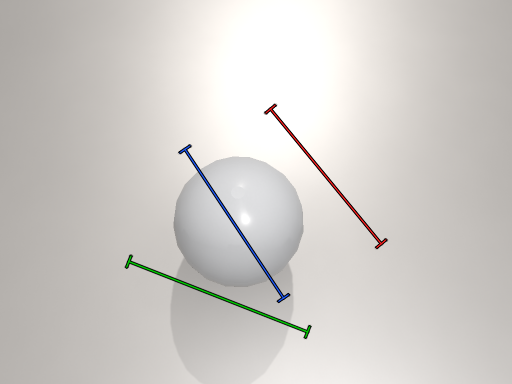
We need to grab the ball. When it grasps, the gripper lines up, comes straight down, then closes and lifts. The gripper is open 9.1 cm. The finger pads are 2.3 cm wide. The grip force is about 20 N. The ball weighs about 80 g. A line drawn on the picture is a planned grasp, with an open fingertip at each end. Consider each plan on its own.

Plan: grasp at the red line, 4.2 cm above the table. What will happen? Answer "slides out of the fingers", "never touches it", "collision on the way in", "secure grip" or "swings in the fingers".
never touches it

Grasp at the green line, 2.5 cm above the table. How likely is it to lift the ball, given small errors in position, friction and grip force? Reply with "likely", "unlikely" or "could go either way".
unlikely

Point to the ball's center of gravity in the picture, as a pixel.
[239, 220]
